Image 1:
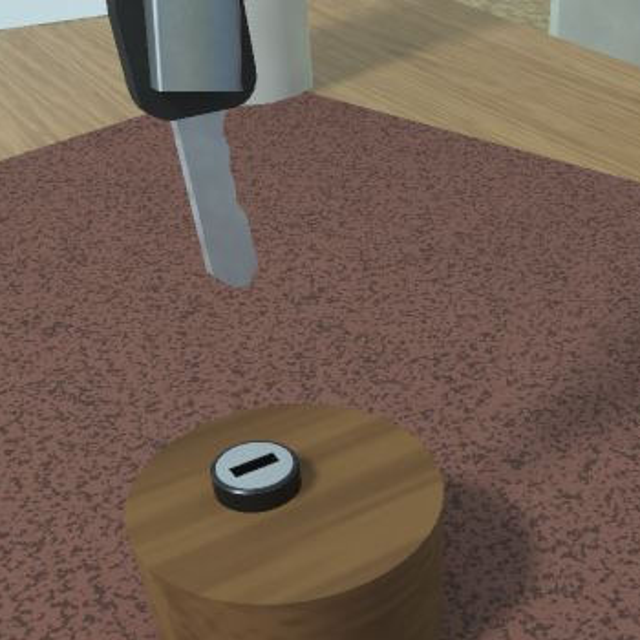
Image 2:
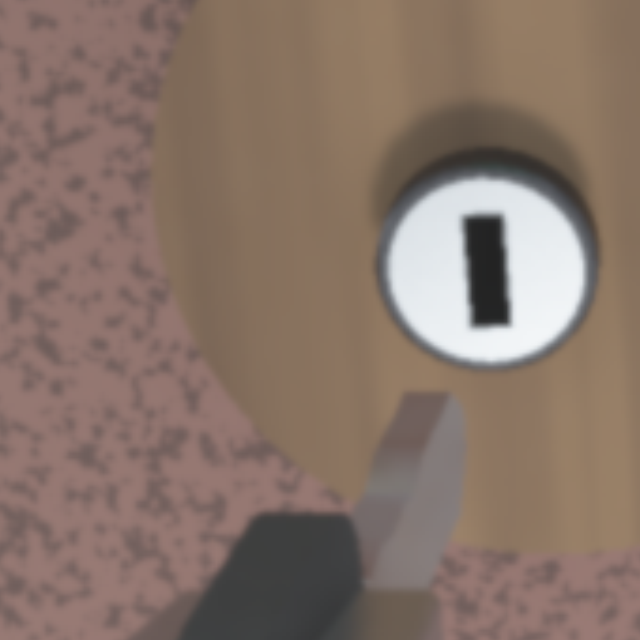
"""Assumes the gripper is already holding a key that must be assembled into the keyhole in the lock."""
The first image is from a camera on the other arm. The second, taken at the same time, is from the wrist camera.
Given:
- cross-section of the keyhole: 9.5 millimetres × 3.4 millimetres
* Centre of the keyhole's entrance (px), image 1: (254, 465)
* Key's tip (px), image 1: (238, 283)
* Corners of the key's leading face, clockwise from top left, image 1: (228, 283), (242, 279), (249, 283), (234, 288)
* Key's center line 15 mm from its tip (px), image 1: (218, 192)
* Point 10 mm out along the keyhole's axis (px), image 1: (247, 422)
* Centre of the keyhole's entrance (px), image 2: (487, 271)
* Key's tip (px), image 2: (442, 427)
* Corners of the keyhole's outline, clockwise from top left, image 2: (460, 213), (504, 212), (513, 327), (469, 329)
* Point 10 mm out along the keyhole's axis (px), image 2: (477, 315)
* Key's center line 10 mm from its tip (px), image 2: (406, 499)
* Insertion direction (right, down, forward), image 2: [-0.11, -0.35, 0.93]
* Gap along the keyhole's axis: 3.73 cm
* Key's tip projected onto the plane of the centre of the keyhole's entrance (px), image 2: (486, 238)
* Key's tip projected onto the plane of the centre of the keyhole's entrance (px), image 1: (267, 460)

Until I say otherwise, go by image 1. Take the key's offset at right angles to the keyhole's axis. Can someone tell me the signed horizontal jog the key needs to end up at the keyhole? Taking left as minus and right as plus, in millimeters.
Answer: -2.6 mm

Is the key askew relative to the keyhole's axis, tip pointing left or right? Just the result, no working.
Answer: Right

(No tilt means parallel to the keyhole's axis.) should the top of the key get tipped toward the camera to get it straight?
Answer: yes

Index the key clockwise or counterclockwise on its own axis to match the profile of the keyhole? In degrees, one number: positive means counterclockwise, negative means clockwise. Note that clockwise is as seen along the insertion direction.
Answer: 0.2

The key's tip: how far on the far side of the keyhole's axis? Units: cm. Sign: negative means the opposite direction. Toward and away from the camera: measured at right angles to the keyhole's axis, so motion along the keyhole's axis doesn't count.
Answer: 0.08

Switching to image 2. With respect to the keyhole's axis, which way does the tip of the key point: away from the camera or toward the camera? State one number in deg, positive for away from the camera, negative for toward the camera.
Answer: -2.7

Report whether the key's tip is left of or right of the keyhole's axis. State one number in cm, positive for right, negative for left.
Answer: -0.06
